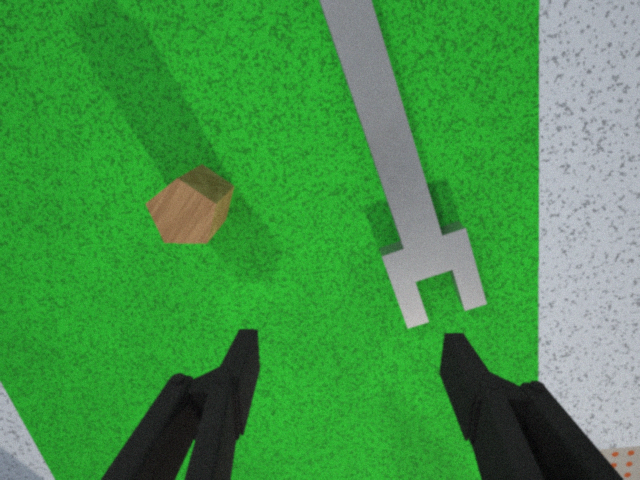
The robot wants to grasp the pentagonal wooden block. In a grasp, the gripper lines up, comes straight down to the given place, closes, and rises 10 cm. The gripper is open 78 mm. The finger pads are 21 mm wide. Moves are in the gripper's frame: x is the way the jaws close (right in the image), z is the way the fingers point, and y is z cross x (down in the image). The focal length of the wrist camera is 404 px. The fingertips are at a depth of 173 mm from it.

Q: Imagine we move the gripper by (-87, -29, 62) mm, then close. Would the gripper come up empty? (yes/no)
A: no

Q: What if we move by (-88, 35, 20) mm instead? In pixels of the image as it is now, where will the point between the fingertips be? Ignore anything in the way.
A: (172, 381)

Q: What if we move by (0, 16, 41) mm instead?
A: (345, 329)
